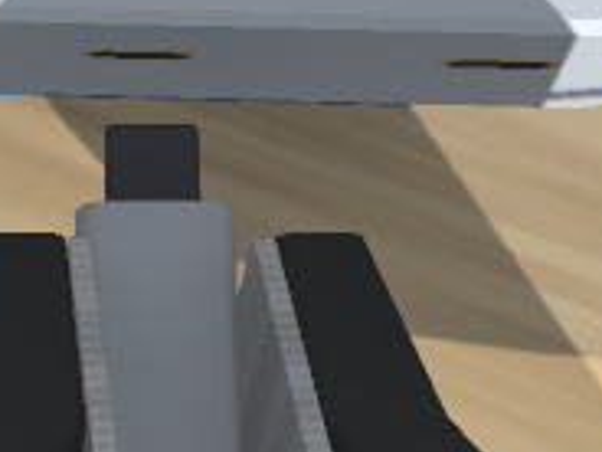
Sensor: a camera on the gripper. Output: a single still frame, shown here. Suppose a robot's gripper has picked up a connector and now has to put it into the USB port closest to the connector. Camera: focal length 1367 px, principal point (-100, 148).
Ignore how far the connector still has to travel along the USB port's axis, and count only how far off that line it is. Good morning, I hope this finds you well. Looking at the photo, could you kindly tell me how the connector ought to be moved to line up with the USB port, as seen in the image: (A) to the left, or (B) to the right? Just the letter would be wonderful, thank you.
A
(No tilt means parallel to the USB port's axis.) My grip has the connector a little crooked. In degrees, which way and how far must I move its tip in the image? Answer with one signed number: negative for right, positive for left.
-2°
